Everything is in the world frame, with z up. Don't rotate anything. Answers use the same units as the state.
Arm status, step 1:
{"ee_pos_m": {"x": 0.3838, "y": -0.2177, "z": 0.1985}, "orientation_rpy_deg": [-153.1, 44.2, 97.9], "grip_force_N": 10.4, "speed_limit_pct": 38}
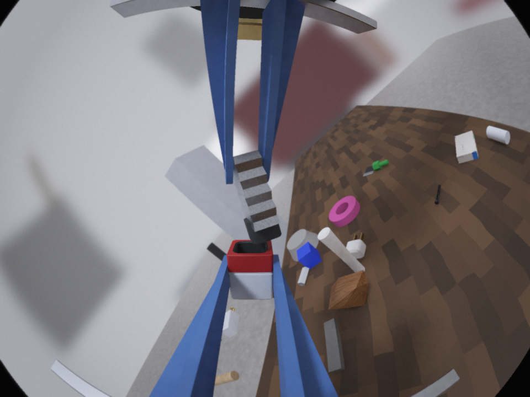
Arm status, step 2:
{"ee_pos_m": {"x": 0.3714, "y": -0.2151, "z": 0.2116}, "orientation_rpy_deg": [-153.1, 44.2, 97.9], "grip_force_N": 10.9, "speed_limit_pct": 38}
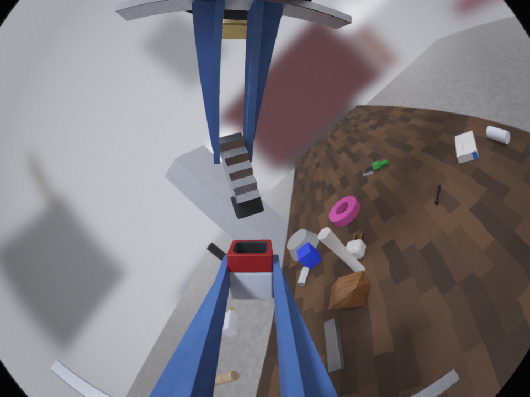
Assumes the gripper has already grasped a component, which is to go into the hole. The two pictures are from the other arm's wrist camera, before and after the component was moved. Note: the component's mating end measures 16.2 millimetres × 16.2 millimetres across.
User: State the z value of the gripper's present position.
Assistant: 0.2116
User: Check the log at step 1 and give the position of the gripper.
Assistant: {"x": 0.3838, "y": -0.2177, "z": 0.1985}
